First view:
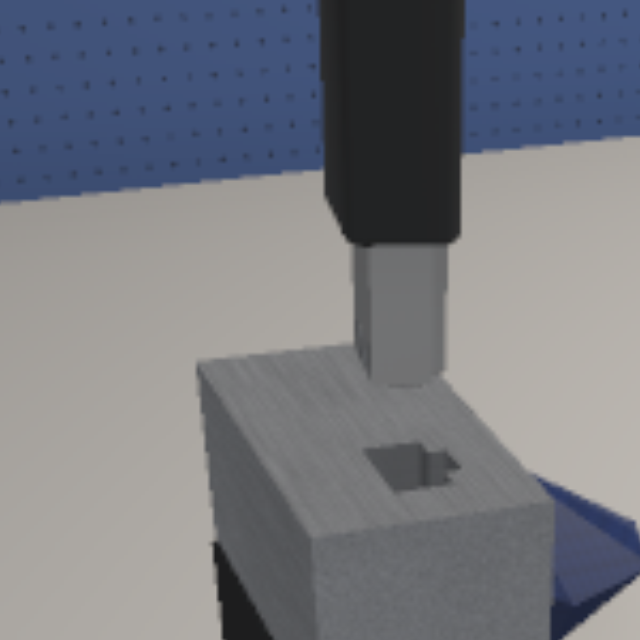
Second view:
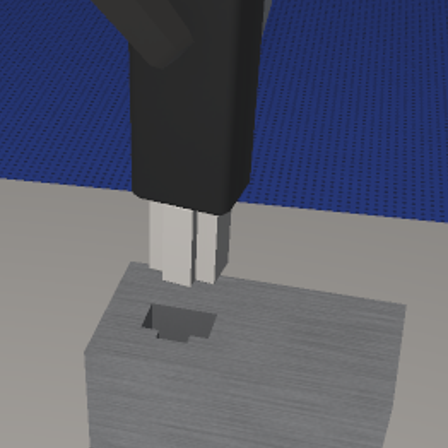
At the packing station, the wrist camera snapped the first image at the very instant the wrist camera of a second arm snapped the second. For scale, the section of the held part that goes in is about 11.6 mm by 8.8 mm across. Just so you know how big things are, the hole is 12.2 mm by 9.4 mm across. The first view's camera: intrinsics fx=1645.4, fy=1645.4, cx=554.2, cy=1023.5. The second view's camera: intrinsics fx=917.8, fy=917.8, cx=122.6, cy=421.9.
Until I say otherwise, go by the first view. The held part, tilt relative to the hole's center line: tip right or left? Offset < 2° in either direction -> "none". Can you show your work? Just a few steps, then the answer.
Tip at (392, 366)
30 mm back along its center line: (389, 59)
If it were straight, that would be at (382, 59)
The difference has a component of 7.6 px right
At about 10.2 px/mm, that's 7.6 / 10.2 = 0.7 mm
Its top leans asin(0.7 / 30) = 1° that way, so its tip points left
=> none

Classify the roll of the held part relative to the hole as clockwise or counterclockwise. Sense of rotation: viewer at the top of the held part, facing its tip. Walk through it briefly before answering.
Across its tip, its midline runs from (353, 368) to (431, 365)
Matched to the hole, that would run from (354, 370) to (430, 363)
So it's rolled about 8° clockwise
=> clockwise

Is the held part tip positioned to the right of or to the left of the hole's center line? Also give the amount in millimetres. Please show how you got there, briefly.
Tip at (392, 366), hole at (406, 466)
Gap along the axis ≈ 11.1 mm
Pushed straight in, it lands at (395, 463)
Its miss has a component of 11.0 px left
Scale that way ≈ 8.71 px/mm
Offset = 11.0 / 8.71 = 1.3 mm
=> left, 1.3 mm
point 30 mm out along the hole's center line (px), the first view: (398, 184)
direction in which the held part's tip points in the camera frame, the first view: [-0.06, 0.74, 0.67]
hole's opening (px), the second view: (179, 320)
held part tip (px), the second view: (189, 266)
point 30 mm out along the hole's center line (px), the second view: (184, 167)
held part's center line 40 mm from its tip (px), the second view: (195, 30)
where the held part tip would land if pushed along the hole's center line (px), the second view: (187, 318)

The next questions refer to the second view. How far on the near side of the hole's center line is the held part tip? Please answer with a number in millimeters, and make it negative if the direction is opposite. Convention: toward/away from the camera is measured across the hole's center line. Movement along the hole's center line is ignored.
-0.7
